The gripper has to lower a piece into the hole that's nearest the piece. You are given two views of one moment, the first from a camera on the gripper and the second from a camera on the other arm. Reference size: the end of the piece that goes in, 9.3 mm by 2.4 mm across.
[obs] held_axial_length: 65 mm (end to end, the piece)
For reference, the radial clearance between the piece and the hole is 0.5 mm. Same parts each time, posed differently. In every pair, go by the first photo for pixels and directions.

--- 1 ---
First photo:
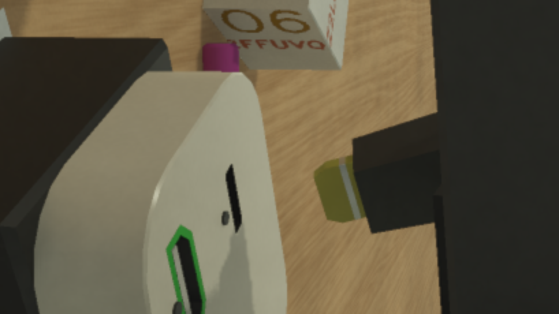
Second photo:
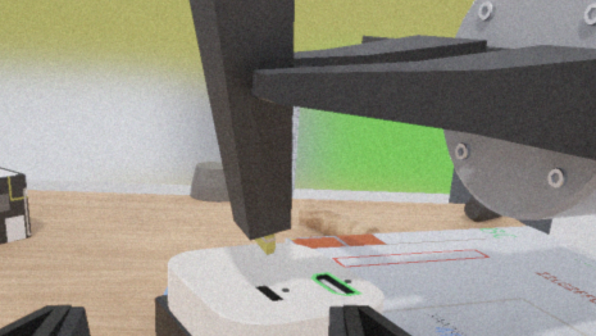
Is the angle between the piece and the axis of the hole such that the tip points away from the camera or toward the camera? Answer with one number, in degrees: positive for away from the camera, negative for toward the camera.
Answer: -5

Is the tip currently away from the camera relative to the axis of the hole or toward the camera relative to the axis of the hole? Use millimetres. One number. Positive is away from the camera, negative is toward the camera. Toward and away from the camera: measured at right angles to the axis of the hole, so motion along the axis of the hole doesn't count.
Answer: 1.6

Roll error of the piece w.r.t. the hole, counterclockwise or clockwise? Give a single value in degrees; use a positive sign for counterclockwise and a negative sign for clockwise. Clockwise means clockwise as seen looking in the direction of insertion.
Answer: -3

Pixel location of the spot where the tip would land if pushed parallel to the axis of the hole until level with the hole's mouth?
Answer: (238, 194)

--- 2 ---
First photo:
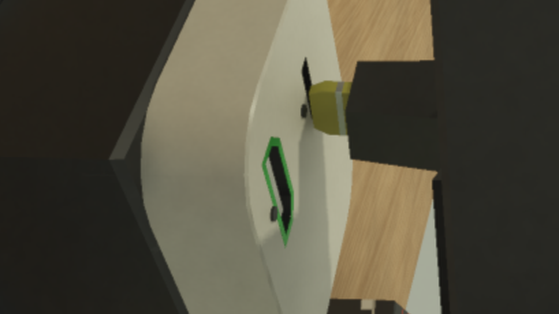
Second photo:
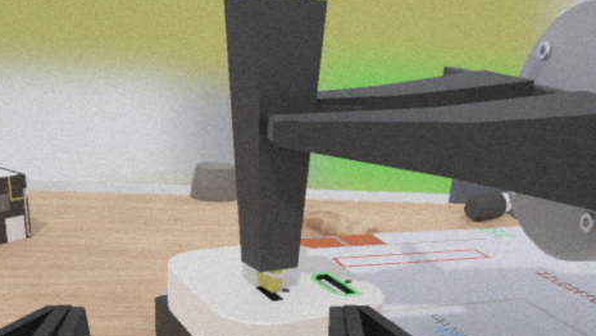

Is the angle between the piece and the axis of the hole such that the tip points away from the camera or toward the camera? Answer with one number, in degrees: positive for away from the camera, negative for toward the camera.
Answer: -2

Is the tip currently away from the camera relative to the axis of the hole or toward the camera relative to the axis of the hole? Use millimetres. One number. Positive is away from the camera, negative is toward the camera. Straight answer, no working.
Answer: 1.0

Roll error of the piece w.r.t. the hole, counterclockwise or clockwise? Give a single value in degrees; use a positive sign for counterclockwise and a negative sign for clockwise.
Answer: 1

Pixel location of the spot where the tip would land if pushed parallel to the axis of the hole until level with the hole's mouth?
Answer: (310, 106)

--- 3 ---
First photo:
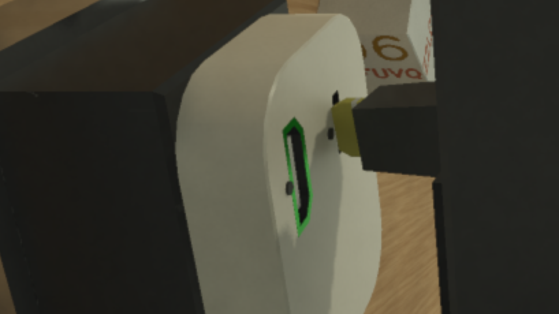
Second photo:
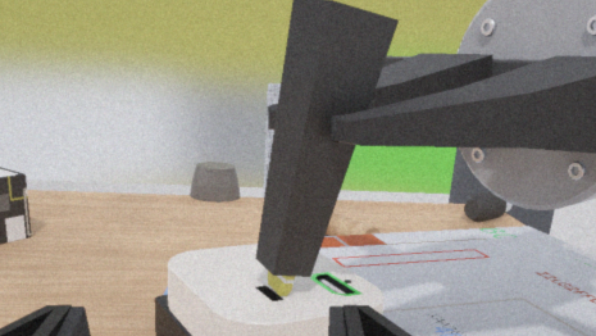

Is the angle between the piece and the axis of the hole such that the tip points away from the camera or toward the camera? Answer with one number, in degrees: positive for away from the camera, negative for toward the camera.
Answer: 10

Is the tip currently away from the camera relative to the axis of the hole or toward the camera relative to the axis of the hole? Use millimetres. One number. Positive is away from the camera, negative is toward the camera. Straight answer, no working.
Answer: -2.0

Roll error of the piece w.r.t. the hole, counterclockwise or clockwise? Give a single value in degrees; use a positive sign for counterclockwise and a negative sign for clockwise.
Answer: -1

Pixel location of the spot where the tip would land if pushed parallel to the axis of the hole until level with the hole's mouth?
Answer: (334, 127)

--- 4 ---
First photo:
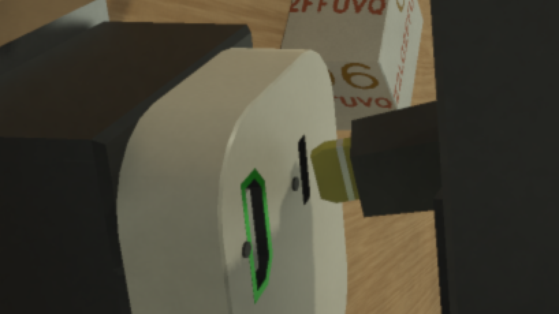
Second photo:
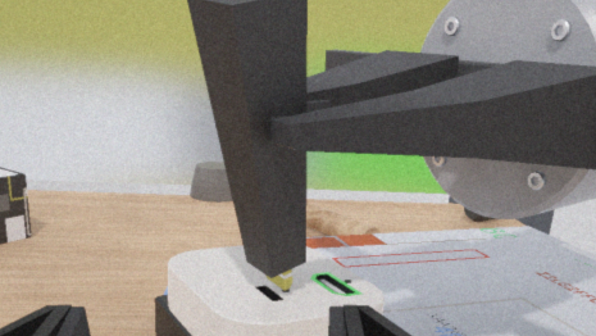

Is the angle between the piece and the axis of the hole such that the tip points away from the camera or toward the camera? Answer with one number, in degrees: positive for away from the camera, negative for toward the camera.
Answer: -9

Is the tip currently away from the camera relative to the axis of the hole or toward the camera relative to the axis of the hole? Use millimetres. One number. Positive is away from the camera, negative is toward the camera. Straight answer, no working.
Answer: -2.2

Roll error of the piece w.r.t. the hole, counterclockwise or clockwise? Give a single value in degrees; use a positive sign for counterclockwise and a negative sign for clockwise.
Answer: 8

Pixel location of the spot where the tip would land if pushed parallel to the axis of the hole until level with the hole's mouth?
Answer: (299, 174)

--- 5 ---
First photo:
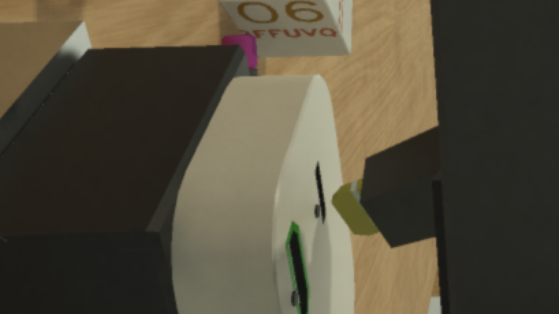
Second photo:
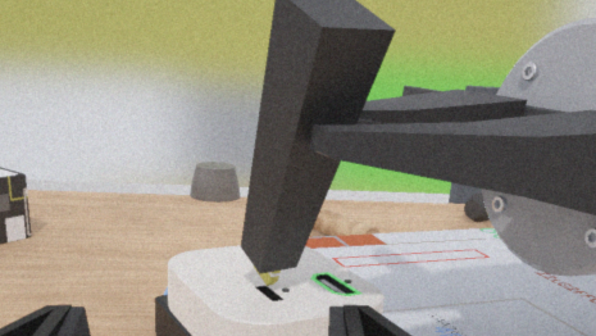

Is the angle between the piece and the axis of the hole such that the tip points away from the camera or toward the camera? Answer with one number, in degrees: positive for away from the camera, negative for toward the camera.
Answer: 14

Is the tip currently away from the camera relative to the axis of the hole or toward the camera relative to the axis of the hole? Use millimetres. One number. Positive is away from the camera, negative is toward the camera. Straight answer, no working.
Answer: 2.3

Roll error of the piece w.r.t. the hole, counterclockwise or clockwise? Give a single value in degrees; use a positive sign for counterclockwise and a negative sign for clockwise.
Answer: 5

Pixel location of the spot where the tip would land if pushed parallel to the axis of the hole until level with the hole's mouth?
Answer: (323, 215)

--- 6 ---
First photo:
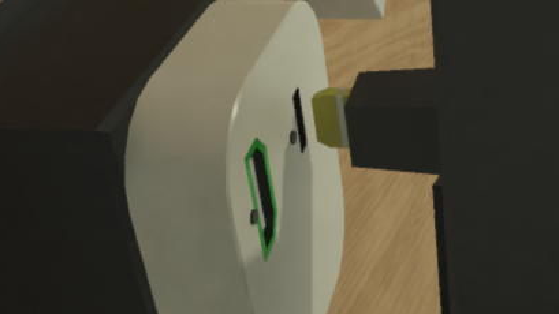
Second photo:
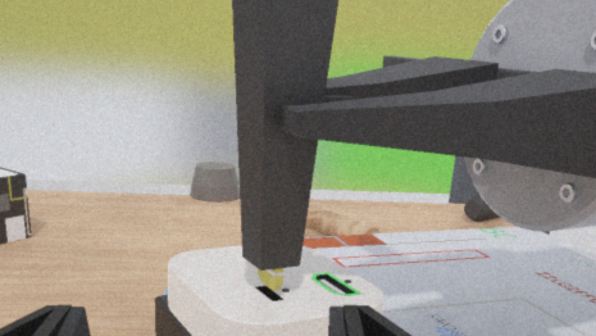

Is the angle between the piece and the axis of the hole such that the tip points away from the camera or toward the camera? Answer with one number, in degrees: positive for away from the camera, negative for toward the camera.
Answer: 0

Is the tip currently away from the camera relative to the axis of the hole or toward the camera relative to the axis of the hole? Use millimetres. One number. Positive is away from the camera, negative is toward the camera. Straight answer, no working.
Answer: 0.0

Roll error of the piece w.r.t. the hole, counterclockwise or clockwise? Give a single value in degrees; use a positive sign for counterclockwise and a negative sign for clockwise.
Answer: 0

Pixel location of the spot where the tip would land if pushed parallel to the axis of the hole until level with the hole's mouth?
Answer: (300, 117)
